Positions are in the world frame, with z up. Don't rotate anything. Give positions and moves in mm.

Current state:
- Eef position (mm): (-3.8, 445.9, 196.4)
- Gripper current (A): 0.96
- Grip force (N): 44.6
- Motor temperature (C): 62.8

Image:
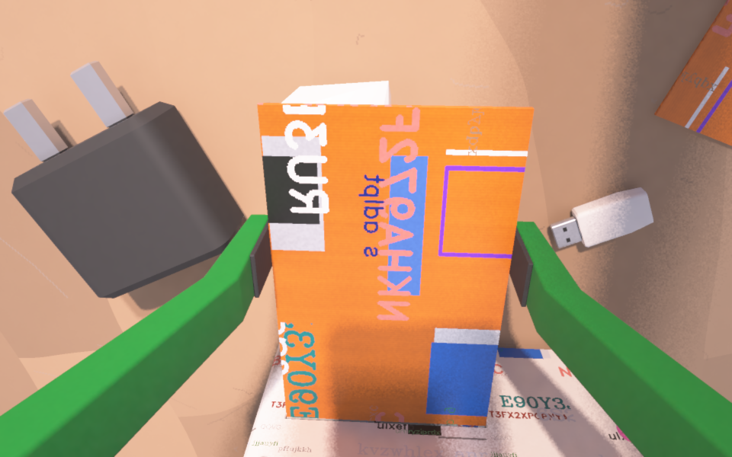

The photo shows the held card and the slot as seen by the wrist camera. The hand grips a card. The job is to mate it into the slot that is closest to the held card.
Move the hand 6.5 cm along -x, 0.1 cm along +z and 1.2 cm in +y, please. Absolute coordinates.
(-68.8, 457.9, 197.4)
